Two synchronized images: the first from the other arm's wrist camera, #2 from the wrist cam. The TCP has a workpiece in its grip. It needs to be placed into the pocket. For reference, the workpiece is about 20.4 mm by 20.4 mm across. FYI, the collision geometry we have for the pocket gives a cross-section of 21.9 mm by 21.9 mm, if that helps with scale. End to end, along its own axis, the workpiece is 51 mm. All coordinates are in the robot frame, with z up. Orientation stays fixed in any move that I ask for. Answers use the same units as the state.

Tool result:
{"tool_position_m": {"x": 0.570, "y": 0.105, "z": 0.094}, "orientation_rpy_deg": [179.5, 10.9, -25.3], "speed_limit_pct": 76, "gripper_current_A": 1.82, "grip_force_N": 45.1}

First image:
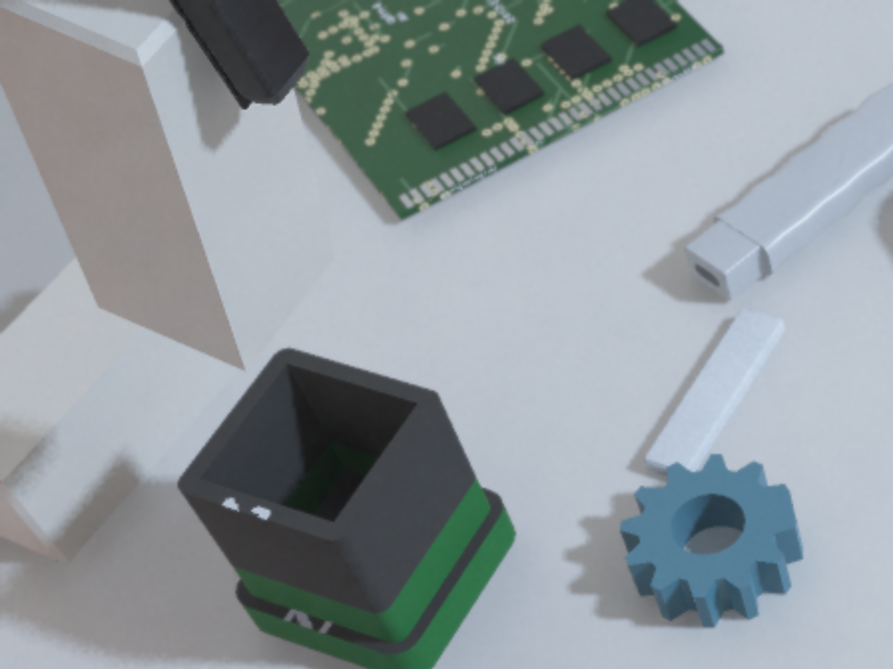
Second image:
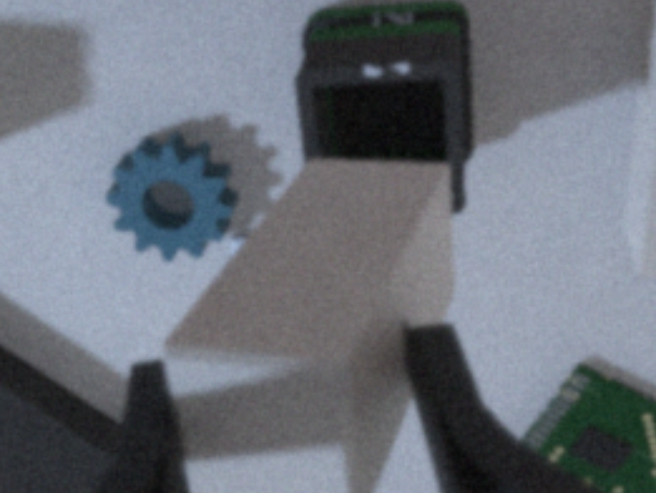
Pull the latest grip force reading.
45.1 N
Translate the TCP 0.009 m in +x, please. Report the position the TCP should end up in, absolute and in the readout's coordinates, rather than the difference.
{"x": 0.579, "y": 0.105, "z": 0.094}
